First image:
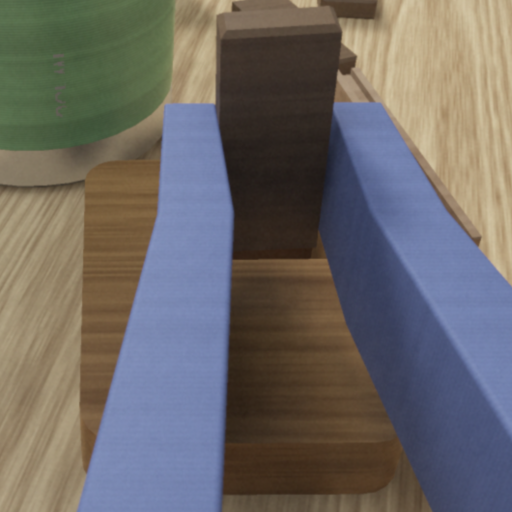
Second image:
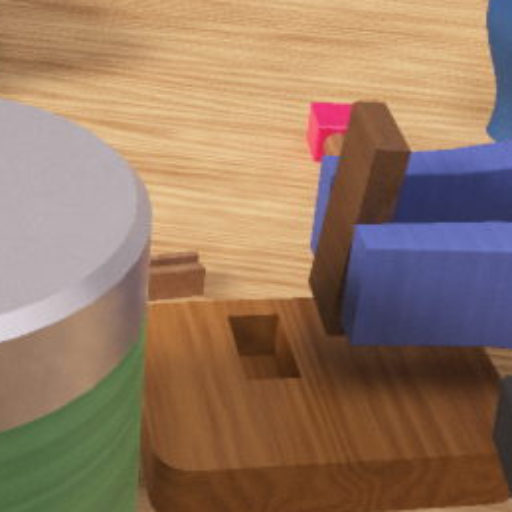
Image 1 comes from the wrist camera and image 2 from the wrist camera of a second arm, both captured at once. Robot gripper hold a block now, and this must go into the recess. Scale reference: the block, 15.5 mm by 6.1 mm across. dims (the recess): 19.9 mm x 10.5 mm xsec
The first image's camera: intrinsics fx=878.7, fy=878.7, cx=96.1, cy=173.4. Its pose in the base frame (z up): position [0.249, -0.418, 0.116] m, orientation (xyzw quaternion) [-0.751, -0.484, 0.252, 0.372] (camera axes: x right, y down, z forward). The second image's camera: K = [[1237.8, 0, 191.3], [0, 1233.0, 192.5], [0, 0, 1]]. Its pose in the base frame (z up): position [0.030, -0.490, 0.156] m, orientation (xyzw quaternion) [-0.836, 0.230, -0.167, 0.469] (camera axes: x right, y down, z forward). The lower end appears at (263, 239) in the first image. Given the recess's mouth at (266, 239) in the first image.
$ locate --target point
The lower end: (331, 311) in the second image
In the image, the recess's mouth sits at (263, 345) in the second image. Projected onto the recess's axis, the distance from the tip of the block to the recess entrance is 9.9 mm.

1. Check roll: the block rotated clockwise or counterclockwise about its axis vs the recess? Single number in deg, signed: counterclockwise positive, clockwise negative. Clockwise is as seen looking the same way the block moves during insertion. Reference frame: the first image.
-1

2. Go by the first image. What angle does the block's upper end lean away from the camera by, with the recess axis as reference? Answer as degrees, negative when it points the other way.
-5

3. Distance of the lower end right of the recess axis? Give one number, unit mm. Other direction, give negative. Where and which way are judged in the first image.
-0.5

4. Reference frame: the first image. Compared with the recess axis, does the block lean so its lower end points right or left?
right

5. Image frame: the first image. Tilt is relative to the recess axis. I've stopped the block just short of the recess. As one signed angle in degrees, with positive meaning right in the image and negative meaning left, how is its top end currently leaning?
-2°

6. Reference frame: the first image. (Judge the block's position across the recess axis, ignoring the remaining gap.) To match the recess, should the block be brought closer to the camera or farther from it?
Farther

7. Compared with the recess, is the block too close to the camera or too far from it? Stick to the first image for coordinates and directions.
Too close

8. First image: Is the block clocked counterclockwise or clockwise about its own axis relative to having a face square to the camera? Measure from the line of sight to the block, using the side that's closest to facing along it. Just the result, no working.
counterclockwise
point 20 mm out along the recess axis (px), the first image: (278, 147)
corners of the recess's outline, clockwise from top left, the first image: (208, 221), (317, 220), (329, 258), (213, 260)
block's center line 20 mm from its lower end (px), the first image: (270, 143)
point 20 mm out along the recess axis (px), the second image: (273, 258)
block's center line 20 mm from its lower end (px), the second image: (355, 224)
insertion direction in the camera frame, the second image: [-0.06, 0.86, 0.50]
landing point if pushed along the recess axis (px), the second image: (325, 353)
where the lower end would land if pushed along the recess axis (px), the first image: (258, 284)

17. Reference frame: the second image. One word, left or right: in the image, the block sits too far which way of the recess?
right

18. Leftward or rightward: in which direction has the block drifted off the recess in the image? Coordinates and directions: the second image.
Rightward
